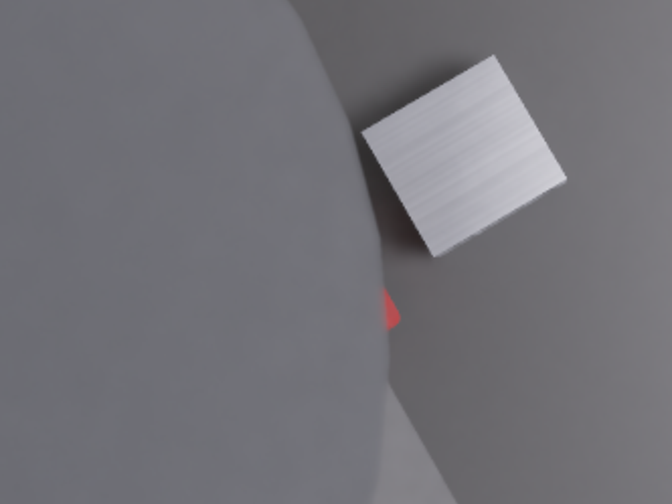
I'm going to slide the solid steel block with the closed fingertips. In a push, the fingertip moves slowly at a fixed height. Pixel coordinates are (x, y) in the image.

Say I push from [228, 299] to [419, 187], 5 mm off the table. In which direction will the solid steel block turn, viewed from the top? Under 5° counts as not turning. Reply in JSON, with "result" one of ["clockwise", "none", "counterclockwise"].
{"result": "none"}
